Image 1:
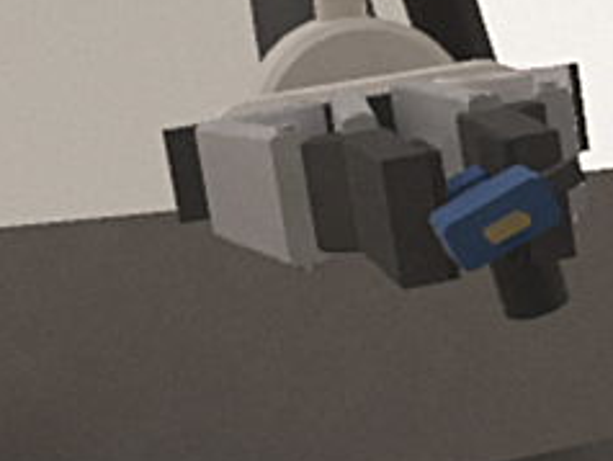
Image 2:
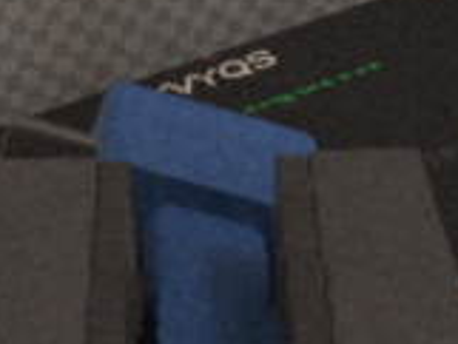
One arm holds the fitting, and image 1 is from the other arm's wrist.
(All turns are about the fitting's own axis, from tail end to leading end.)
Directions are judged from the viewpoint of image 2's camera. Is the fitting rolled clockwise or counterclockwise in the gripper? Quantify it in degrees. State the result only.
Clockwise, 20°
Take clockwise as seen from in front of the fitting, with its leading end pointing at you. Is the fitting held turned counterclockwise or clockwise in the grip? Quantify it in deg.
Counterclockwise, 20°
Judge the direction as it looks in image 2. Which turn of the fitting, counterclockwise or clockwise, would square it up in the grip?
Counterclockwise
